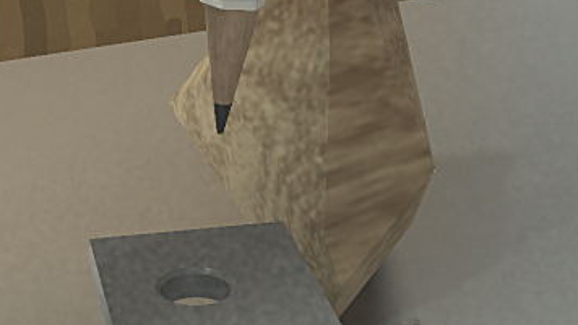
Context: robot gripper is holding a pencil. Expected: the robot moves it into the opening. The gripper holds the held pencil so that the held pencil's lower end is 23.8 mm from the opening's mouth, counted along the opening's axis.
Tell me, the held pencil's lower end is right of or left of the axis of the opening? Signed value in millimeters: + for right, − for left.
4
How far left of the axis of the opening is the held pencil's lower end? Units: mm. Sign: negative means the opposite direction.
-4
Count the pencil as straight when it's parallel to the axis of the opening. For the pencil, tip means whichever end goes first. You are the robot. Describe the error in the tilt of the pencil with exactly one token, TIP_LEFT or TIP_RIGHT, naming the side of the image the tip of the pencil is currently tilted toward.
TIP_LEFT
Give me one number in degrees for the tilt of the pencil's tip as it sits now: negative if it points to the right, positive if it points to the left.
+5°
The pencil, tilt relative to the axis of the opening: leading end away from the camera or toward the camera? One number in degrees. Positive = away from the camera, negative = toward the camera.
-4
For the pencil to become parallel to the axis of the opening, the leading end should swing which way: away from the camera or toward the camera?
away
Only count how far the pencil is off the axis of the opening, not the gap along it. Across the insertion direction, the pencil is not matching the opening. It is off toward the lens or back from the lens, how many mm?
Back from the lens, 3 mm.
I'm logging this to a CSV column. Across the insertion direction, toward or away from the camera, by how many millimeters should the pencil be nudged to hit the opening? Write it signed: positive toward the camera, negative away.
3
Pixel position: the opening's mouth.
(195, 285)
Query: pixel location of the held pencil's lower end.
(219, 133)
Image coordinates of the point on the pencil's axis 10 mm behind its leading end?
(226, 65)
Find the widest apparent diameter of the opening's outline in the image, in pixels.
70 px
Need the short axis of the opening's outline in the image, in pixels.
33 px
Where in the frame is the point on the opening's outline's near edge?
(195, 302)
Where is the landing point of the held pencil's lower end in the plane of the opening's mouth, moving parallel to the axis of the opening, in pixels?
(219, 276)
